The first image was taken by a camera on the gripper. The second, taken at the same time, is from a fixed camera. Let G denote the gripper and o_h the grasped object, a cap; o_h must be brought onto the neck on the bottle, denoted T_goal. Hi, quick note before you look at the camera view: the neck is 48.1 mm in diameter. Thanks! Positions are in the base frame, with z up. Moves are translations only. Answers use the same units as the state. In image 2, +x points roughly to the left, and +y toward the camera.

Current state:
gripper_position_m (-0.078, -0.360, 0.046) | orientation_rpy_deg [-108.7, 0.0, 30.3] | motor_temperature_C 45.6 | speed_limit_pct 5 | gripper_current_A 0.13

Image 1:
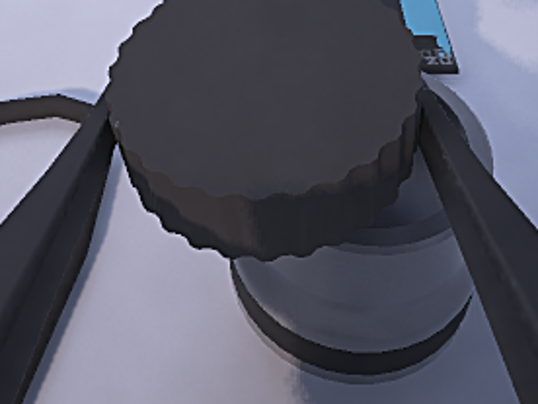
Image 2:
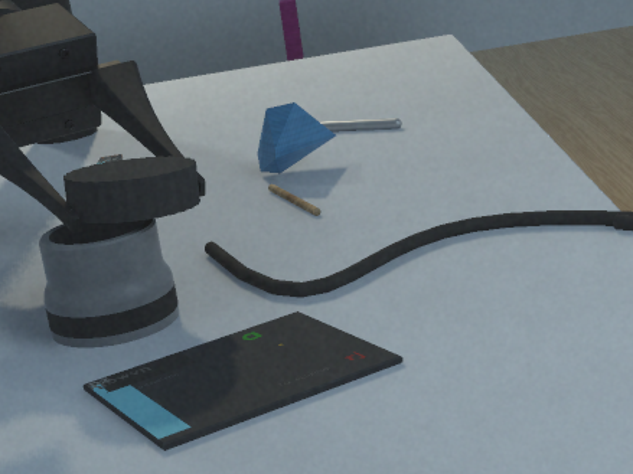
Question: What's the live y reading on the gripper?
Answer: -0.360
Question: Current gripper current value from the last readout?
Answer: 0.13 A
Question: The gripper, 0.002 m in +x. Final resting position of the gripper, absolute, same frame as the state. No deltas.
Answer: (-0.076, -0.360, 0.046)
